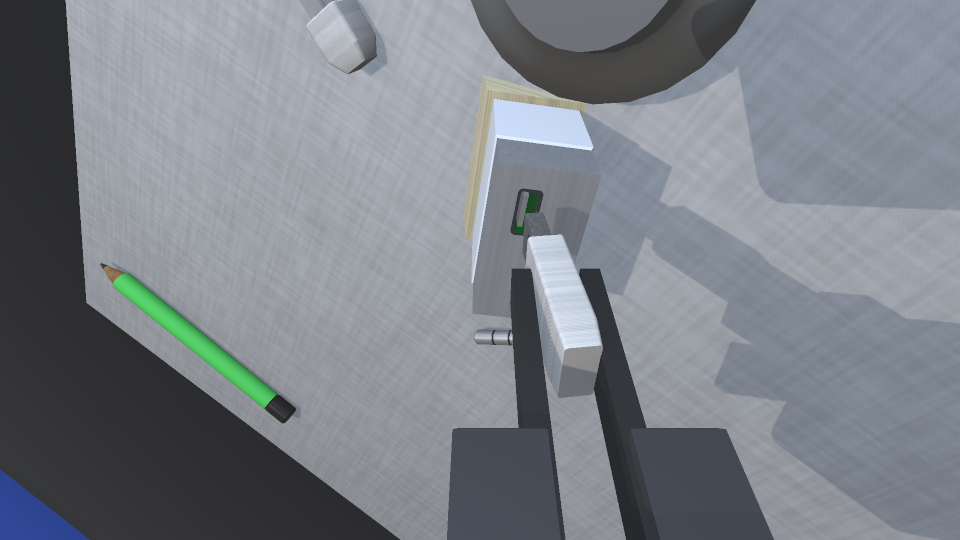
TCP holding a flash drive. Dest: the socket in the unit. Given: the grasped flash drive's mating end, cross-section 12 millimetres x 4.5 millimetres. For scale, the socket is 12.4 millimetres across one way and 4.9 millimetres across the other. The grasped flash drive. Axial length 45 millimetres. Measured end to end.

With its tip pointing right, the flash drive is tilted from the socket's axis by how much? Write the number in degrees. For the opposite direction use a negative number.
-6
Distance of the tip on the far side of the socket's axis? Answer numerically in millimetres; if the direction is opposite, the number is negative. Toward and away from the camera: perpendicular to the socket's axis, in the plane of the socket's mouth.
0
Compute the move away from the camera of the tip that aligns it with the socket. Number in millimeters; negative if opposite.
0
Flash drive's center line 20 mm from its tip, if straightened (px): (539, 282)
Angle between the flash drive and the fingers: 8 deg
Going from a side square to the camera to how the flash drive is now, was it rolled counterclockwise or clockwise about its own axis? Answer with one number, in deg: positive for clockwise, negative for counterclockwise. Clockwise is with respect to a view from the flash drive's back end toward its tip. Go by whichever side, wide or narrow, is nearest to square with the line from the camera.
19
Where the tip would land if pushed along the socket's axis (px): (529, 213)
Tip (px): (532, 232)
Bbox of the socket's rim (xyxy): [513, 191, 540, 234]
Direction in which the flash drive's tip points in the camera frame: [-0.12, -0.64, 0.76]
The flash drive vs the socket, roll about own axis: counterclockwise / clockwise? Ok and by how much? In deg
8 deg counterclockwise
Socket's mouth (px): (526, 213)
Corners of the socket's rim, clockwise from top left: (521, 191), (540, 193), (531, 234), (513, 231)
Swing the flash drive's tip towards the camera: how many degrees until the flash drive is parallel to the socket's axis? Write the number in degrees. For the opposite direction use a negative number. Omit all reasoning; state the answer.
-4
